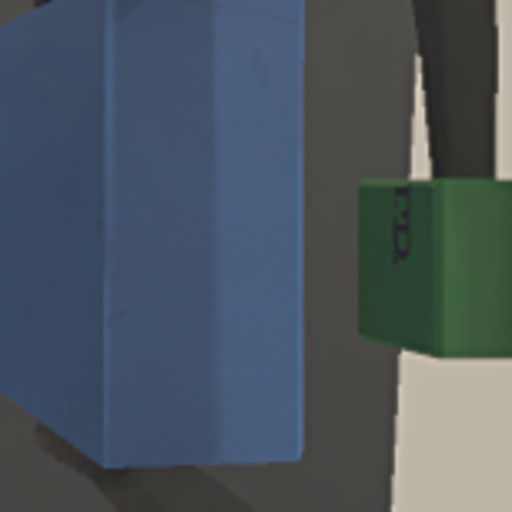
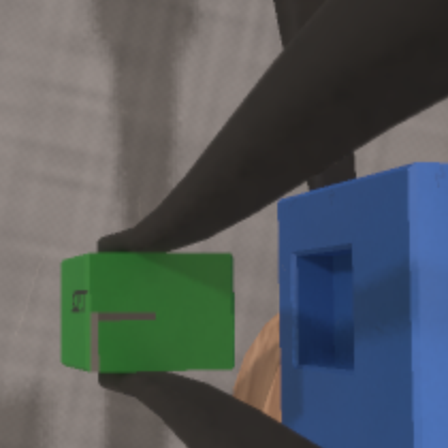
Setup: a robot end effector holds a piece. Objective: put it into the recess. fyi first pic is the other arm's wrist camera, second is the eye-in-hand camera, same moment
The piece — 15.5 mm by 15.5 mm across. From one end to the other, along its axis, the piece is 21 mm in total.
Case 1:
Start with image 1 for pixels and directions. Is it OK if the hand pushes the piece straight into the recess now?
Yes. It's lined up and straight, so slide it straight in.
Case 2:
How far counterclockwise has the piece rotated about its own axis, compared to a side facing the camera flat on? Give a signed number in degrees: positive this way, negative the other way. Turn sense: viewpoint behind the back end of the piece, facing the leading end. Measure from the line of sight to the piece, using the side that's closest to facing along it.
+3.9
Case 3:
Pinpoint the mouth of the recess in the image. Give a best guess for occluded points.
[224, 264]
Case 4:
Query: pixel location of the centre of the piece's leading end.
[393, 264]
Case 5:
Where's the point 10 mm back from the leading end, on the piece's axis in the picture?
[495, 263]
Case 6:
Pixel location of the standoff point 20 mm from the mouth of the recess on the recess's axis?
[433, 262]
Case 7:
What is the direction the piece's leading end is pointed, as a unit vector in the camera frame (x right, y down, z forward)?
[-0.98, 0.00, -0.18]
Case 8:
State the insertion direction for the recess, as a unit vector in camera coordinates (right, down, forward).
[-0.98, 0.00, -0.18]
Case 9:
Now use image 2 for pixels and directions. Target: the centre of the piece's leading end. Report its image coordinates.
[214, 311]
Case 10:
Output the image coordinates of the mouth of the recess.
[320, 309]
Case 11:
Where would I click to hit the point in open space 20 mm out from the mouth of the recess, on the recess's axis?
[188, 310]
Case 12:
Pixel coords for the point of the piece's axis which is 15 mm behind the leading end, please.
[111, 312]
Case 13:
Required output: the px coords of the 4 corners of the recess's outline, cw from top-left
[292, 255], [349, 248], [352, 370], [294, 364]
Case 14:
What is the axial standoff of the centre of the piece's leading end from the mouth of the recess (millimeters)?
16
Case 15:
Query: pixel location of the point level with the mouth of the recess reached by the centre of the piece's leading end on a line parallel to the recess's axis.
[320, 310]
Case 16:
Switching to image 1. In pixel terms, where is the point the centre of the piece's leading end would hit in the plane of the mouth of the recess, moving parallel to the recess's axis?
[223, 266]
